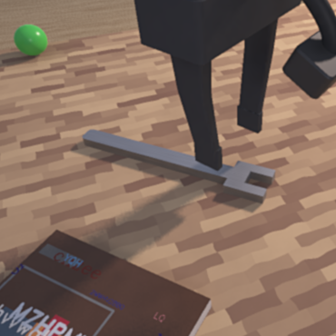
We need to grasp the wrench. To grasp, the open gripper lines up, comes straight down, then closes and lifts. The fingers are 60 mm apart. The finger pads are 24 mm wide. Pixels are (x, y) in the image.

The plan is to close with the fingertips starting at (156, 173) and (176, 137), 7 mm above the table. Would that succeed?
Yes
